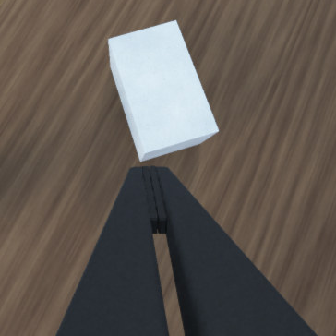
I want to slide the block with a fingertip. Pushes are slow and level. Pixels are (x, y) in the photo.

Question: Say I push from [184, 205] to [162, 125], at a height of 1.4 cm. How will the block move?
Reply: It slides along with almost no turn.
